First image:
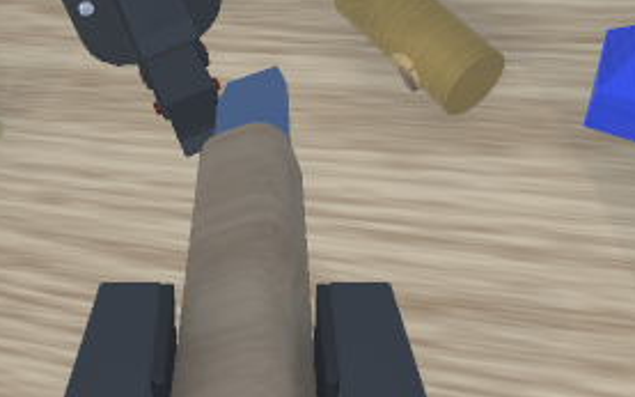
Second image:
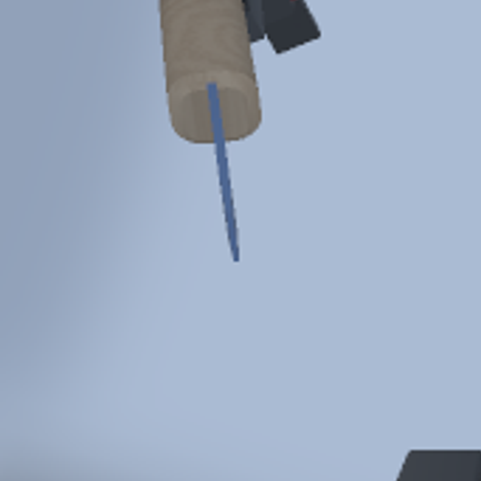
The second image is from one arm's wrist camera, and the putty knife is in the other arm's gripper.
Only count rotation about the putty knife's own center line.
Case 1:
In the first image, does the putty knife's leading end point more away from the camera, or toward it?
away

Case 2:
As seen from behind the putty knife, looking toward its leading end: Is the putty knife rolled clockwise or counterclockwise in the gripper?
counterclockwise

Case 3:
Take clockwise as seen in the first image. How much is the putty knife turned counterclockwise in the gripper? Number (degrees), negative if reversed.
21

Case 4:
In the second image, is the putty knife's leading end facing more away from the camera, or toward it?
toward

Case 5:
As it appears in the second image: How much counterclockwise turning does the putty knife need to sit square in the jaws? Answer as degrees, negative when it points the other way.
21
